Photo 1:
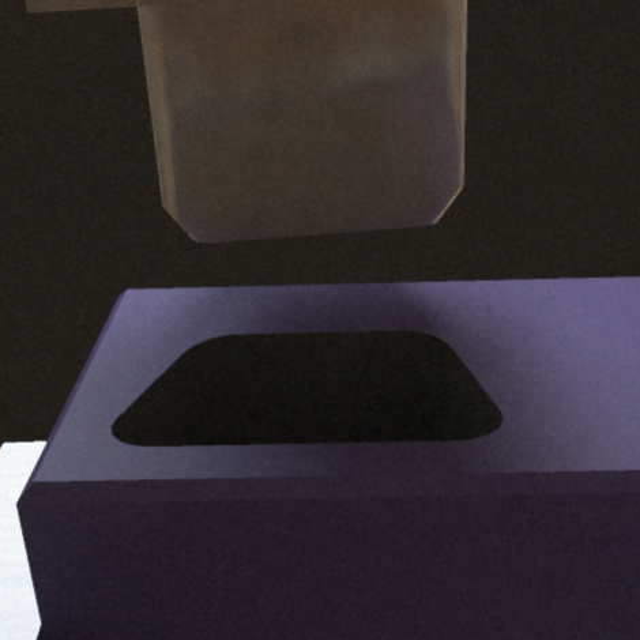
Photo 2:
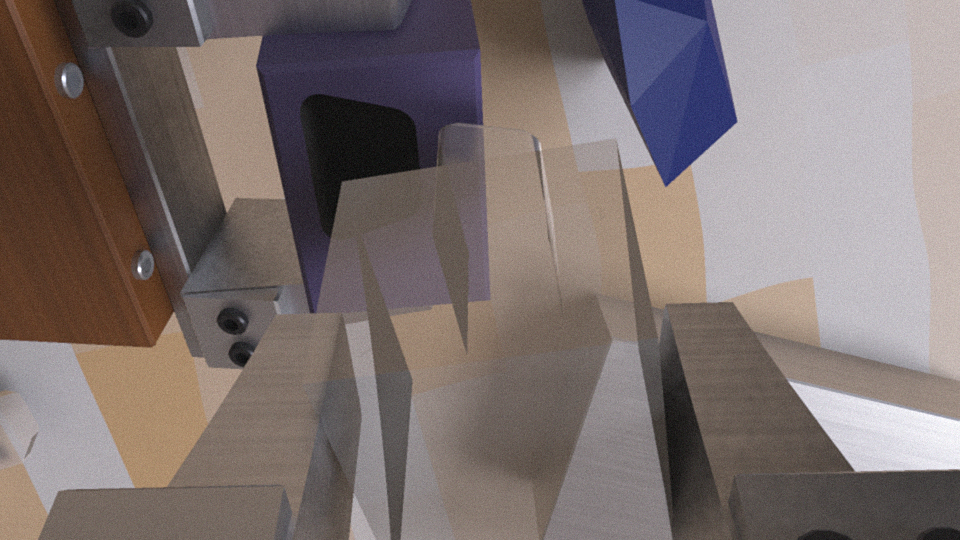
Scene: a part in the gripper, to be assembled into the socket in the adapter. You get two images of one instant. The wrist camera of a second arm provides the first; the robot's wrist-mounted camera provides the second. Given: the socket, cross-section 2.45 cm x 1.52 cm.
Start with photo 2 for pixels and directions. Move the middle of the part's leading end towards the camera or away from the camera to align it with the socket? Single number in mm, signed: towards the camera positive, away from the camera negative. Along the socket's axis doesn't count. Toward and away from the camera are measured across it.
-1
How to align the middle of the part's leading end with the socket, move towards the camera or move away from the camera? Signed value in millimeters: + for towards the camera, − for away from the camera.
-1
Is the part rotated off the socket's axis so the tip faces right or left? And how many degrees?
Right, 5 degrees
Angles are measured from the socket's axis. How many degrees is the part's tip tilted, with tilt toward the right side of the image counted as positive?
5°
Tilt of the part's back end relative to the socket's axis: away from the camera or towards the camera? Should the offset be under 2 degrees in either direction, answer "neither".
neither
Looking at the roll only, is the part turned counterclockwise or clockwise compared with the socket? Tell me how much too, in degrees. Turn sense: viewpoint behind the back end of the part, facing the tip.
Counterclockwise, 9 degrees
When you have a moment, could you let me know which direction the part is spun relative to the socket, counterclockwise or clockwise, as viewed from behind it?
Counterclockwise
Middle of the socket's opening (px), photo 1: (311, 383)
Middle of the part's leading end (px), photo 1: (311, 204)
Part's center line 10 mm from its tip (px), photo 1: (304, 78)
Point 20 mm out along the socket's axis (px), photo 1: (290, 81)
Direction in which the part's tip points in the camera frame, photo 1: [0.02, 0.84, 0.54]
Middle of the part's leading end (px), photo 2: (499, 175)
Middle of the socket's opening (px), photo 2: (365, 168)
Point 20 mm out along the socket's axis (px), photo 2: (363, 258)
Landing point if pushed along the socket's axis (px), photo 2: (495, 152)
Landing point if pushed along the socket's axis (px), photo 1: (315, 272)
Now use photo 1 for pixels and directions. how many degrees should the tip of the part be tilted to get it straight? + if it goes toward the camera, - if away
+5°
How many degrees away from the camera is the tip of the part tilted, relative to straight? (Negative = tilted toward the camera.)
5°
